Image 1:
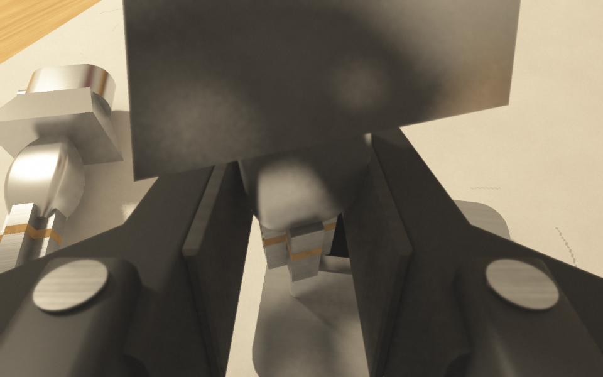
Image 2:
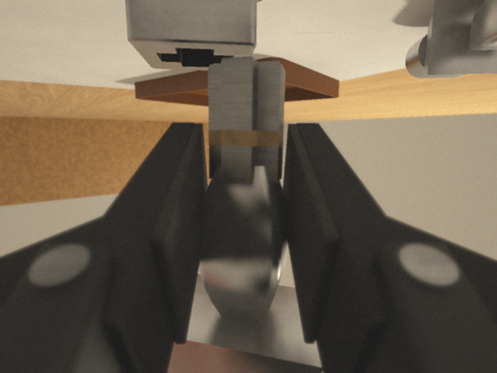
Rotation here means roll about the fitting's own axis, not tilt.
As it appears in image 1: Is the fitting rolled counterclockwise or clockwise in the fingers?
counterclockwise

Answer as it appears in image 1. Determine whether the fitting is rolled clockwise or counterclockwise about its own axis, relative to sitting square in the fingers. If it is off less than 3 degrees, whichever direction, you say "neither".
counterclockwise

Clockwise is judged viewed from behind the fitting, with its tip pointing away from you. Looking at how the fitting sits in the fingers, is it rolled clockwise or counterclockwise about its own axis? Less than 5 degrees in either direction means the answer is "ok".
counterclockwise
